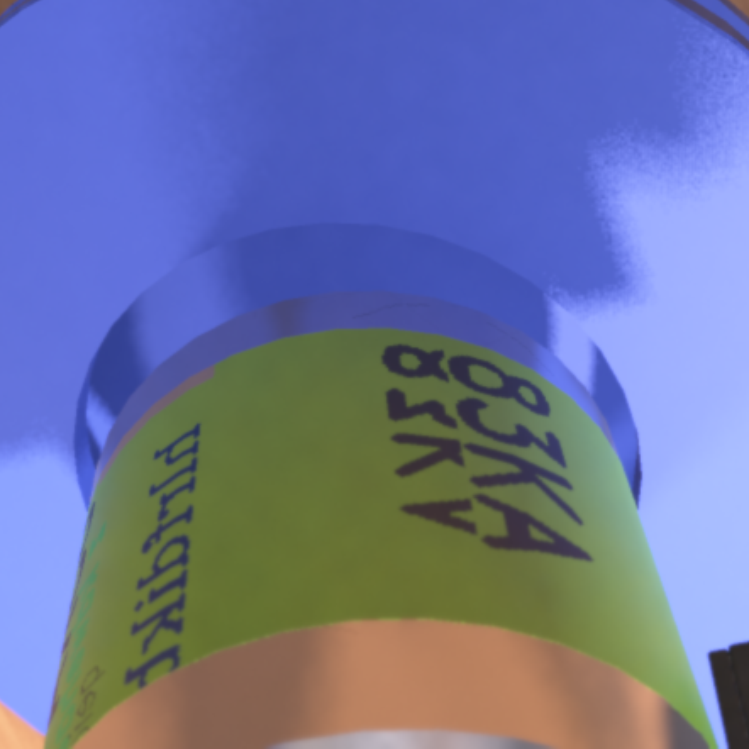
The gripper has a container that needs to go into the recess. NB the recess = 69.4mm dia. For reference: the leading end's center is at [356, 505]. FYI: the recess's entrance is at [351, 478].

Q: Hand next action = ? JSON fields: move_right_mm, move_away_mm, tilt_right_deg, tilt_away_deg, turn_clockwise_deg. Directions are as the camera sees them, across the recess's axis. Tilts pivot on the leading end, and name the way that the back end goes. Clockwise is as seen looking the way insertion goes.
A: {"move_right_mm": -1.1, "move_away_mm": 2.2, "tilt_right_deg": -8, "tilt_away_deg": -2, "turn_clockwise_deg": 0}
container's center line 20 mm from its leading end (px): [365, 631]
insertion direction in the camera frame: [0.12, -0.44, 0.89]
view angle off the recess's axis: 37°
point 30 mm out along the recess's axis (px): [324, 652]
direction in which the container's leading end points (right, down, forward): [-0.02, -0.48, 0.88]
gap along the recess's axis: 8 mm
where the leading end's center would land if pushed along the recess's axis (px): [362, 465]
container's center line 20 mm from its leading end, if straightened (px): [339, 624]
